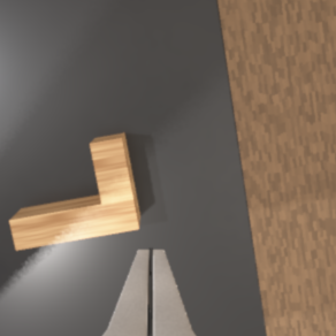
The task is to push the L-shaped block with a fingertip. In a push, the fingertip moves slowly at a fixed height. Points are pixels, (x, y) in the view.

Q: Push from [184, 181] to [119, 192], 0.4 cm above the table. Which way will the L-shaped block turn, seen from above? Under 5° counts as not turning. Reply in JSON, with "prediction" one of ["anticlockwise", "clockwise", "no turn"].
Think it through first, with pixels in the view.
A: In the view, it goes mostly left.
The center of mass is at [89, 201]. Projected to the push's height, it's at [91, 197].
The push's line passes through the center of mass.
Pushing left, through the center of mass, slides it with almost no turn.
Answer: {"prediction": "no turn"}
